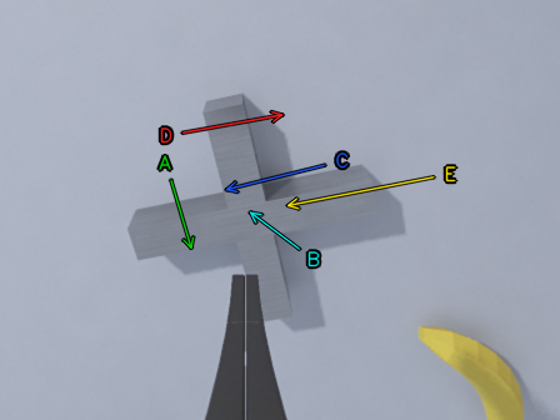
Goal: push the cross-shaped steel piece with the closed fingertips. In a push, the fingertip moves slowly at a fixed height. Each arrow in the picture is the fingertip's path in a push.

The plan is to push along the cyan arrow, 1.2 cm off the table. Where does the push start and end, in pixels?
From (299, 249) to (250, 212)

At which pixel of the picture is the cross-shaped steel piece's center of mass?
(250, 212)

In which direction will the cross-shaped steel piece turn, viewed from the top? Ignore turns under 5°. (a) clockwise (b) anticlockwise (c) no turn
c
